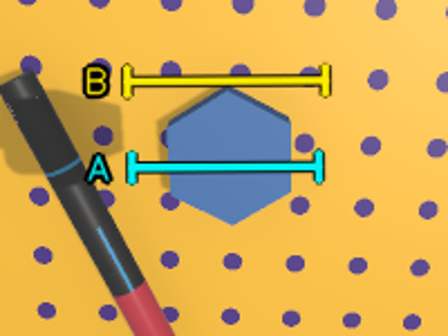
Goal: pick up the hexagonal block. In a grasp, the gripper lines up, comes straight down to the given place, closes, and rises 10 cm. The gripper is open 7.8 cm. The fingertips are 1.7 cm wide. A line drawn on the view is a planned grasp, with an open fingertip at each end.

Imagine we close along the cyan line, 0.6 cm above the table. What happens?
It's held firmly, and lifts cleanly.
